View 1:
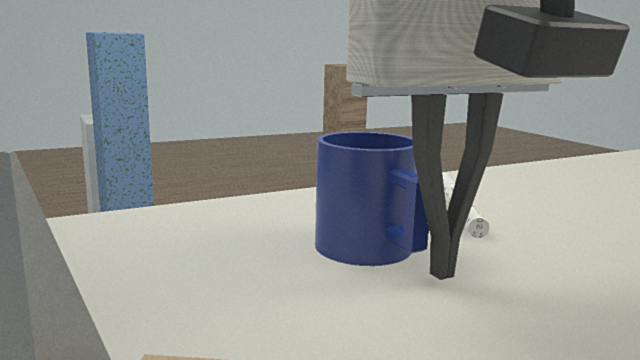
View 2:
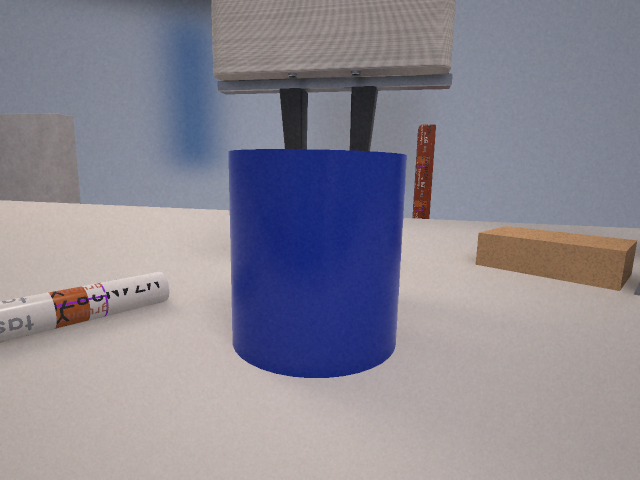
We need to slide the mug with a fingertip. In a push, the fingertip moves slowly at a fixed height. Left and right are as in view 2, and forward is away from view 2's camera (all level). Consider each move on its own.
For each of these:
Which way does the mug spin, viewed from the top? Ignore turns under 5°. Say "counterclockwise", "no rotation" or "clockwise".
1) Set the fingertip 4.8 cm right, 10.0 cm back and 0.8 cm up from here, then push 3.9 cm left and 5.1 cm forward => counterclockwise
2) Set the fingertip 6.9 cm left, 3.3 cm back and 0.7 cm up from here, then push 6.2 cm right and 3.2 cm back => no rotation
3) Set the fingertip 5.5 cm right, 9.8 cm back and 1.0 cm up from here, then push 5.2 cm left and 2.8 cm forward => no rotation
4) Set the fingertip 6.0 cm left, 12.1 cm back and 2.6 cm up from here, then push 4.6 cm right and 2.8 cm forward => counterclockwise
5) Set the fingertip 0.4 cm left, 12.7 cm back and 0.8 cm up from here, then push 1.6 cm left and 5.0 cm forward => clockwise
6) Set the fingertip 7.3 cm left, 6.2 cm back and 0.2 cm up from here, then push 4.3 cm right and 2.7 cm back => counterclockwise
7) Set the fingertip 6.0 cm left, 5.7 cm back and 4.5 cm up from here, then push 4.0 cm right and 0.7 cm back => no rotation
